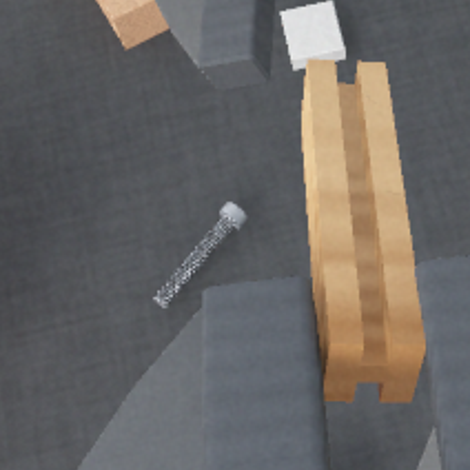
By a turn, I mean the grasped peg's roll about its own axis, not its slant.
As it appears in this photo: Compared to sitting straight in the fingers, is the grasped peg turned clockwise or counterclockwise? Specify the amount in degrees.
clockwise, 11 degrees
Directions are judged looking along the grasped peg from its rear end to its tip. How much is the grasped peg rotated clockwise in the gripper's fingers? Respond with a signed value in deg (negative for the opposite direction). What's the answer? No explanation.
+11
